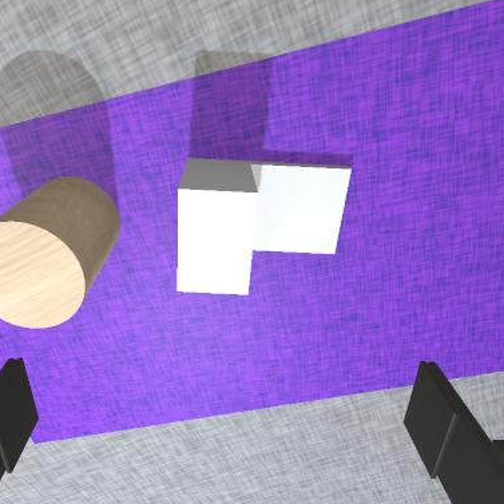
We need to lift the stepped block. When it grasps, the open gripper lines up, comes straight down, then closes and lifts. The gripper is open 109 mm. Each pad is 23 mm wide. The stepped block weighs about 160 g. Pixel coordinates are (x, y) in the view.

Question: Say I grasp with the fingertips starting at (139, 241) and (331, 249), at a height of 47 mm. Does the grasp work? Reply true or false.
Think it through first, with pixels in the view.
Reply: Way in: clear.
The fingers overlap it by 22 mm from their tips.
Width at the pads: 37 mm
Once gripped, the pads press on it head-on.
Weight: about 160 g
Center of mass: (230, 219), 13 mm horizontally from the middle of where it's gripped
The pads can hold that.
Answer: true
